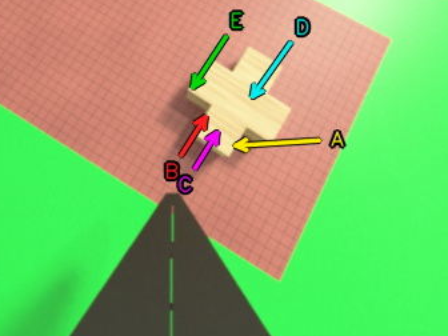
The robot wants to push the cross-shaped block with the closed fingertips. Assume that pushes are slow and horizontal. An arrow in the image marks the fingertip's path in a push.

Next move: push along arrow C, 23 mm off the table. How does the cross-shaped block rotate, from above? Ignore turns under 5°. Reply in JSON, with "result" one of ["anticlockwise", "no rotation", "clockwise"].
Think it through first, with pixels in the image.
The push goes from (195, 168) to (217, 132).
In the image, it goes mostly up.
The center of mass is at (234, 102).
The push's line passes through the center of mass.
Pushing up, through the center of mass, slides it with almost no turn.
Answer: {"result": "no rotation"}
